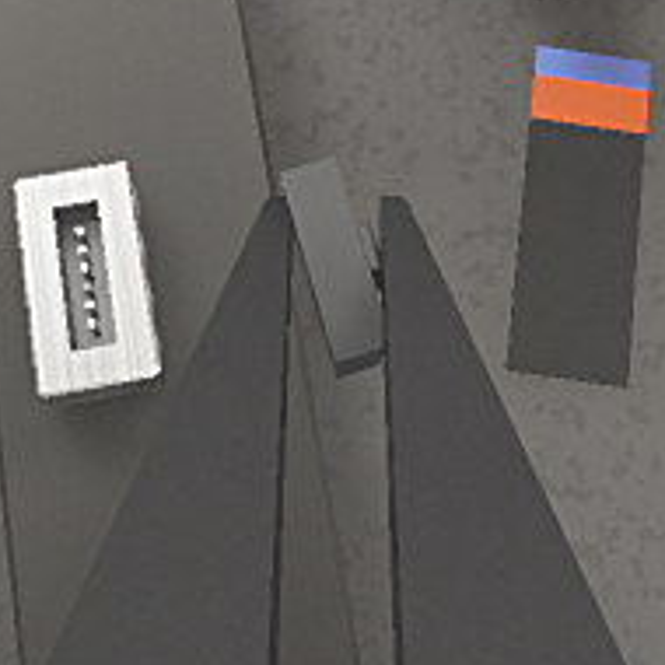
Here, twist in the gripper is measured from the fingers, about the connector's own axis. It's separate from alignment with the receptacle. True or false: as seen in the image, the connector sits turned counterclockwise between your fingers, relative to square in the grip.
True
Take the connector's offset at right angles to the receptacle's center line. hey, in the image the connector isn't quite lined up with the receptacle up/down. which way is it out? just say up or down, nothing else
down
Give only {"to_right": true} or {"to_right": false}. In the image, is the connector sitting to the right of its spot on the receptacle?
{"to_right": true}
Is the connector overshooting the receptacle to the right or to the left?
right
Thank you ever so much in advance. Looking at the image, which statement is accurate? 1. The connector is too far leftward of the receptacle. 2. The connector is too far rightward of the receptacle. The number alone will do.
2
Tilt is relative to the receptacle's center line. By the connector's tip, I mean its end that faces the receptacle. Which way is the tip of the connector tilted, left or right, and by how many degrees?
Right, 3 degrees
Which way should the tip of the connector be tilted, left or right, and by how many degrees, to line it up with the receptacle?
Left, 3 degrees
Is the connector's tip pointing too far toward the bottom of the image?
No
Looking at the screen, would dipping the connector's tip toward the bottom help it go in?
Yes
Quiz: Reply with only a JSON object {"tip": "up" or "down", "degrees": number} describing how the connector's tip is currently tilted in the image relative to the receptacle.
{"tip": "up", "degrees": 2}
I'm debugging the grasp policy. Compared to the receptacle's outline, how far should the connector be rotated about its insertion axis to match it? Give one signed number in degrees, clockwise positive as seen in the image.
6°
